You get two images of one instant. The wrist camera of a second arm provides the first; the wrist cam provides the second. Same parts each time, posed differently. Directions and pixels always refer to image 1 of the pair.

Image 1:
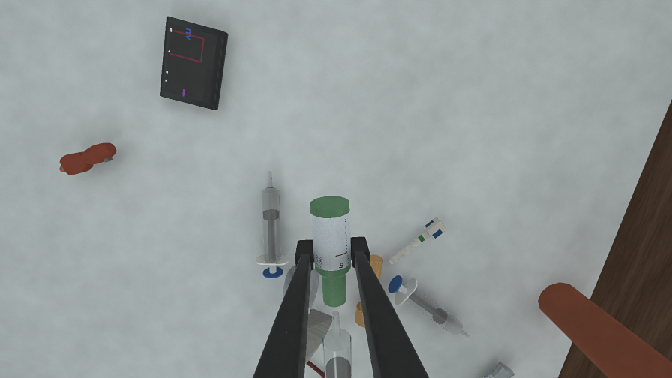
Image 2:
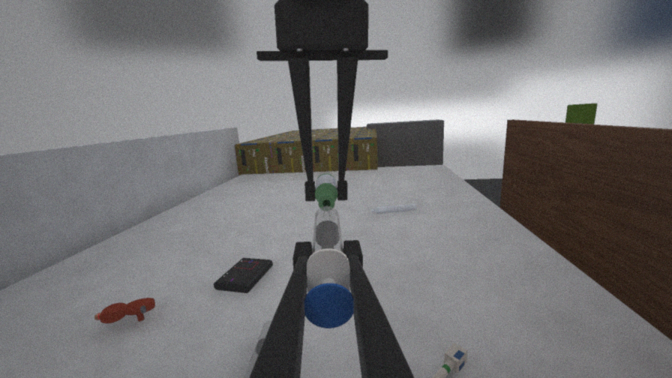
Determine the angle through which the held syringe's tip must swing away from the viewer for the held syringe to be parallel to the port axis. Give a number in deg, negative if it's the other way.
0
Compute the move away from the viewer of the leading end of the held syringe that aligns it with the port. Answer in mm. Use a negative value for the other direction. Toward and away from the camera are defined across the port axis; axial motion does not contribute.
0.0
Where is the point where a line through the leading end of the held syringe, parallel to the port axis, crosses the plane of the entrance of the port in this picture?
(334, 298)

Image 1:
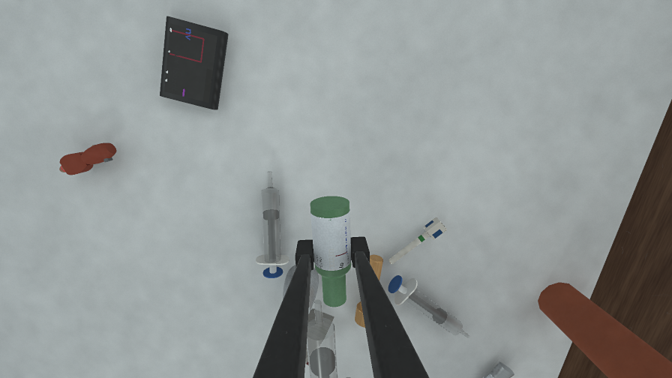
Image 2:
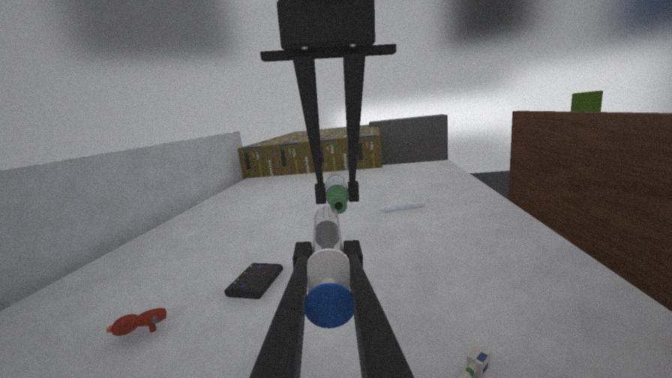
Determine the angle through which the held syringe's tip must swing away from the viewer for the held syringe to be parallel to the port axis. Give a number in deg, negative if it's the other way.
0
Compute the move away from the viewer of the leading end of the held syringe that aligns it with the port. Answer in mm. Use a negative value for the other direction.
-0.8
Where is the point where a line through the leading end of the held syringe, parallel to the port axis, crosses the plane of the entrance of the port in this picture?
(317, 299)

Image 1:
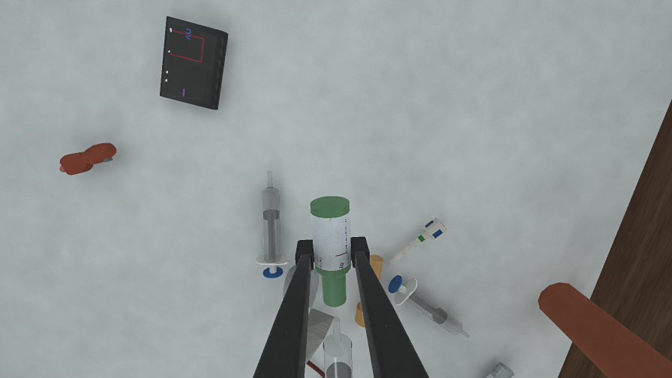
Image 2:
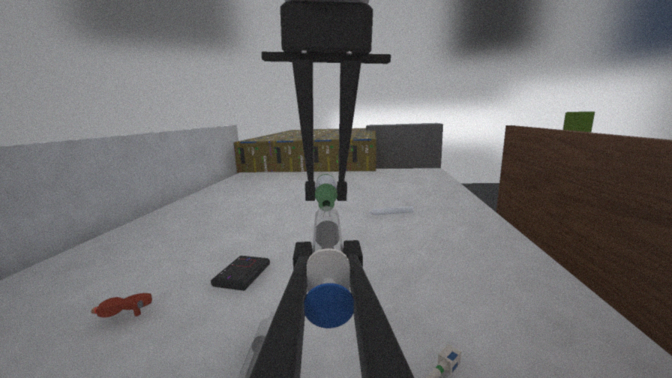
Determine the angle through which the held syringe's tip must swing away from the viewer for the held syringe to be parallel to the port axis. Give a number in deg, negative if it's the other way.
0
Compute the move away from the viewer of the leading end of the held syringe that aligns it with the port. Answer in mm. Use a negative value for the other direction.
+1.3
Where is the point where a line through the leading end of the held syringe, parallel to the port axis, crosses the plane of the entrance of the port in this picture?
(335, 300)
